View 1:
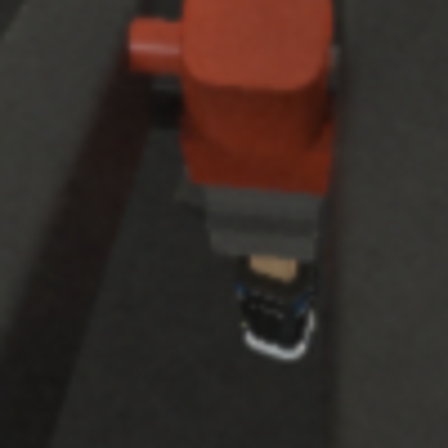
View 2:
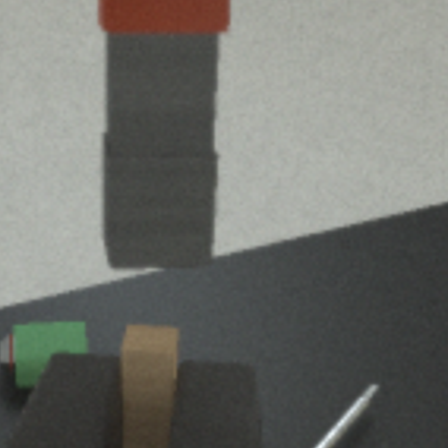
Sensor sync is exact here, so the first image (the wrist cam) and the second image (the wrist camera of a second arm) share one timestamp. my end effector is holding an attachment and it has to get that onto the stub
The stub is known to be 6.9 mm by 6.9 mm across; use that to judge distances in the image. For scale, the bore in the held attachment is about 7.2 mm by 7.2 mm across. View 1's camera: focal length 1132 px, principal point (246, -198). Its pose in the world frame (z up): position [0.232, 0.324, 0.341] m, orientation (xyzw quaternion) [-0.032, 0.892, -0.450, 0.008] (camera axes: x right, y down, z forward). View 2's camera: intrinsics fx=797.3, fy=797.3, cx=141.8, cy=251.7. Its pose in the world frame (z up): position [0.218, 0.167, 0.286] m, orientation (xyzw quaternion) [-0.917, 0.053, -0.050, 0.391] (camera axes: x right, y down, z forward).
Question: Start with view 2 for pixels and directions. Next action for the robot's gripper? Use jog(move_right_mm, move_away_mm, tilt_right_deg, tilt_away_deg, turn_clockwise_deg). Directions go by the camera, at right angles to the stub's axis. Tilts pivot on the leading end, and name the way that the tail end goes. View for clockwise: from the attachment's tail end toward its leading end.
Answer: jog(-0.2, -2.8, 0, 0, 12)

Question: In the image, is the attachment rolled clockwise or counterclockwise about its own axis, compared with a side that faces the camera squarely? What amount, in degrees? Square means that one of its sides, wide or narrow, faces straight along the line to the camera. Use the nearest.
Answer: 8 degrees counterclockwise

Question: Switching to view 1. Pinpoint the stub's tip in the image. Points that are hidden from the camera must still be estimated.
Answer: (274, 203)

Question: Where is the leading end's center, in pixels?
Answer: (267, 204)

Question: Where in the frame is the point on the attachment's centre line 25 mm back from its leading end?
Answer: (263, 150)

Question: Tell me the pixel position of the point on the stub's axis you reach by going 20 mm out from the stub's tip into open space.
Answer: (273, 165)

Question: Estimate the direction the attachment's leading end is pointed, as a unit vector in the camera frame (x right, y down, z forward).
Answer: [0.03, 0.53, 0.85]

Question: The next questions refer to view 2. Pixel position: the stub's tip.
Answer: (150, 338)

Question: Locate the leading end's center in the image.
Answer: (154, 249)

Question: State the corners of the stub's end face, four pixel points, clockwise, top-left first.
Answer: (127, 324), (179, 327), (175, 353), (121, 349)

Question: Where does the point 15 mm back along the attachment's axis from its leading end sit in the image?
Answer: (157, 134)

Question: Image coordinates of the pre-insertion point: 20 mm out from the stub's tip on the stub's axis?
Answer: (154, 191)

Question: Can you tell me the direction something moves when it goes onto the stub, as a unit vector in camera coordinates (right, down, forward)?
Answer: [-0.02, 0.93, 0.38]

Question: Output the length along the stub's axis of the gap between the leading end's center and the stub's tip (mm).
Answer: 11.3

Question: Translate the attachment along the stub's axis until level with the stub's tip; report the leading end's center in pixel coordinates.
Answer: (152, 328)

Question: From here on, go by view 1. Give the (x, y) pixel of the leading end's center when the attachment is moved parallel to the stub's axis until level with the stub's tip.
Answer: (268, 223)
